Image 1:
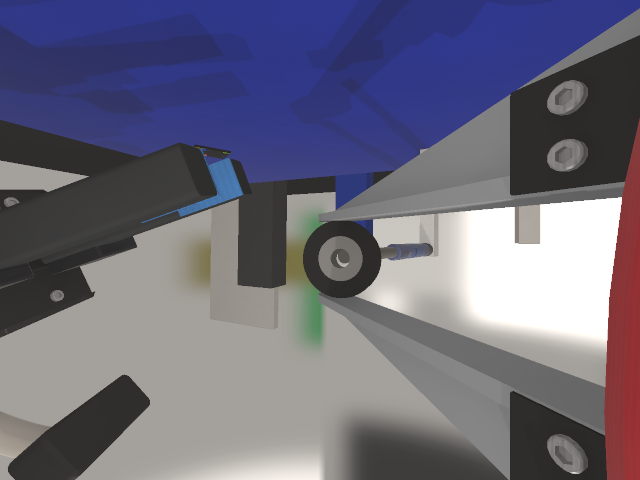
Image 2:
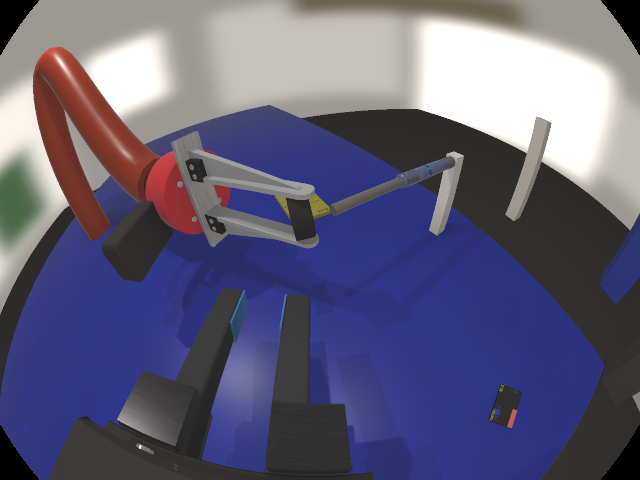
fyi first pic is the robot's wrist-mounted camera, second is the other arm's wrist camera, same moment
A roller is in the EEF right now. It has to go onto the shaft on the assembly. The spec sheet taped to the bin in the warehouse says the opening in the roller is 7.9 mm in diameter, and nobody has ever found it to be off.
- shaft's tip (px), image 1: [344, 256]
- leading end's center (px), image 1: [345, 258]
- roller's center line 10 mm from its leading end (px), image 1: [341, 258]
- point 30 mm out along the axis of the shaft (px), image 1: [305, 259]
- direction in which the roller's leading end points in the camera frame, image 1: [0.25, 0.07, 0.97]
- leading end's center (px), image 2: [310, 211]
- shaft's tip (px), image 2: [332, 210]
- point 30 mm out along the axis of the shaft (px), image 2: [288, 229]
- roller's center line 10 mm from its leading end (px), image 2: [294, 215]
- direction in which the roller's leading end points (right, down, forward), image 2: [0.97, -0.24, 0.07]
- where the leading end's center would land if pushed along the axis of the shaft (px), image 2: [325, 204]
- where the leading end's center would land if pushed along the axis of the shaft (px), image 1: [357, 257]

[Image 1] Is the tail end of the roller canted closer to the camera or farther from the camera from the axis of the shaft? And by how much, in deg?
closer, 21°

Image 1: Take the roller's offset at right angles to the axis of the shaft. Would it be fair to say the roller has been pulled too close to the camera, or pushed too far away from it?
pulled

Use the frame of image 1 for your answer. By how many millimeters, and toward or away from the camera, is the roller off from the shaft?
7.4 mm toward the camera.
